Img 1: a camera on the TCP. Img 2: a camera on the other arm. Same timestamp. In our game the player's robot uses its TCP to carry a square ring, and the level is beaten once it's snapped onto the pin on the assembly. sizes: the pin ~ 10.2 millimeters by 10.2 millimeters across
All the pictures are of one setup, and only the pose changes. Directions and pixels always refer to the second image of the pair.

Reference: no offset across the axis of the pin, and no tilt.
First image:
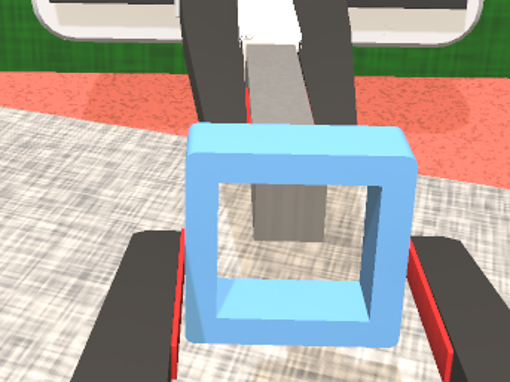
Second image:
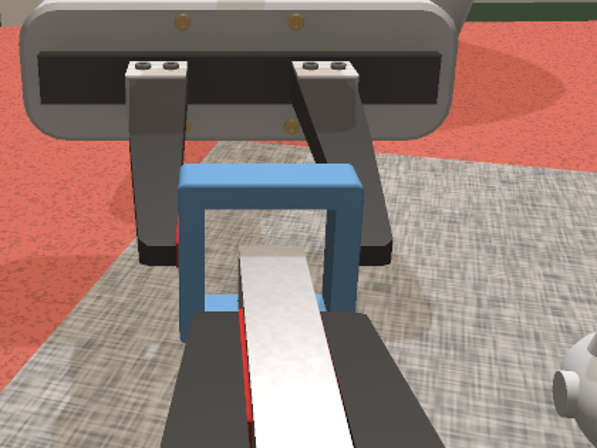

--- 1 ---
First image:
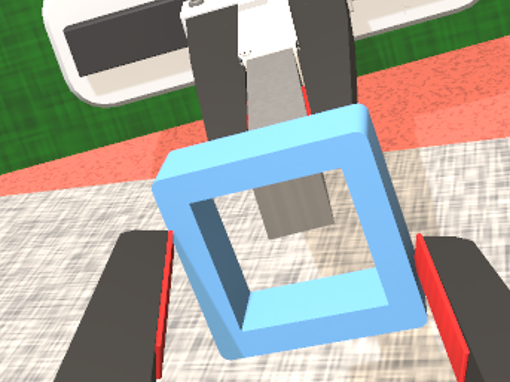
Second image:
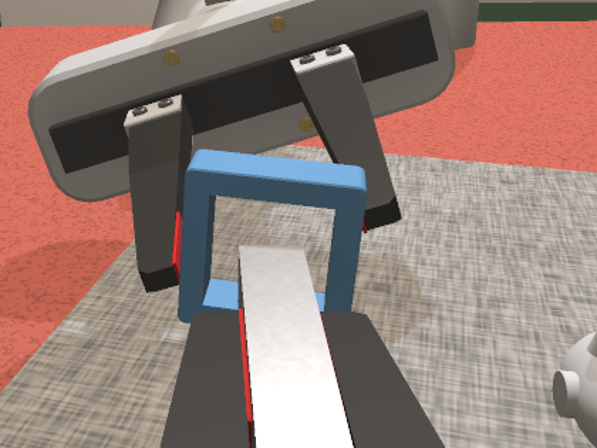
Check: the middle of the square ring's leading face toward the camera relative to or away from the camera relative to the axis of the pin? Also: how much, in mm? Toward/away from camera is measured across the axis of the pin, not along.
0 mm

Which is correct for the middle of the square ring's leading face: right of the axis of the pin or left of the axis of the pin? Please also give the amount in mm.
0 mm

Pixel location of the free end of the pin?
x=269, y=273

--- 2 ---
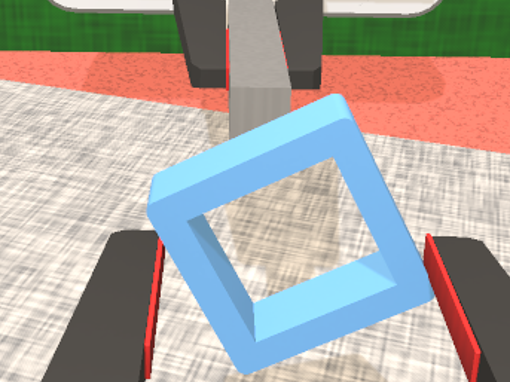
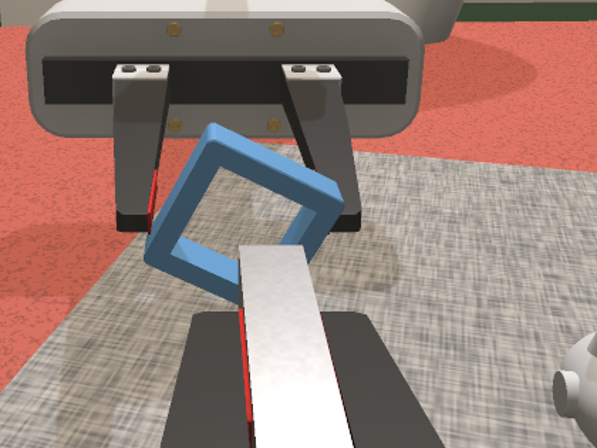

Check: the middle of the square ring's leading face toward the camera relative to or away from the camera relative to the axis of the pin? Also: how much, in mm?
5 mm away

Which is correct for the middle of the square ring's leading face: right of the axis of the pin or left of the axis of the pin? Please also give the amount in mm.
4 mm left

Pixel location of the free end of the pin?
x=269, y=273

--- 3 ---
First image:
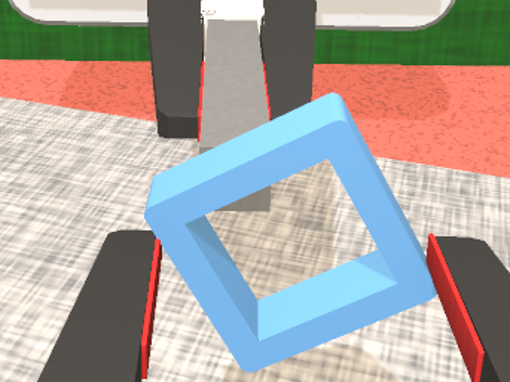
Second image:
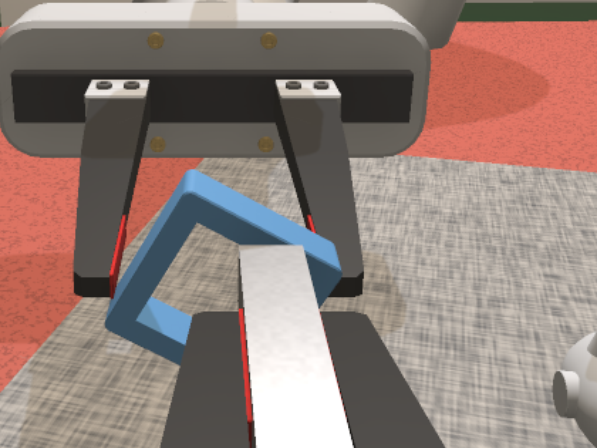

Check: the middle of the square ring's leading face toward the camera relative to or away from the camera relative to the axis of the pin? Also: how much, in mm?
5 mm away

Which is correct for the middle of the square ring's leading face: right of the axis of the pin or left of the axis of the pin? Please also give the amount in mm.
8 mm left

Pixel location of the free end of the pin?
x=269, y=273

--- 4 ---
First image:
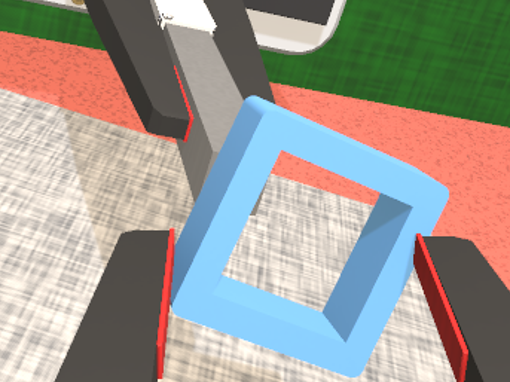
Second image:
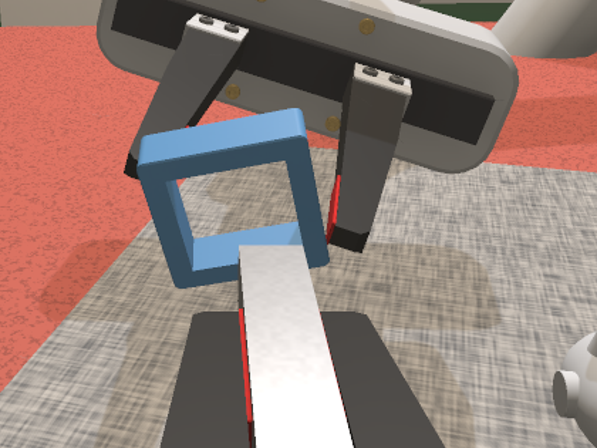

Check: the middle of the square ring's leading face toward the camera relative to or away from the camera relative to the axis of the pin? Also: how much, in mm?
3 mm toward

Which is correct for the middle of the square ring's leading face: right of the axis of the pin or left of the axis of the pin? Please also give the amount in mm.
4 mm left

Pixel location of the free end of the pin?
x=269, y=273
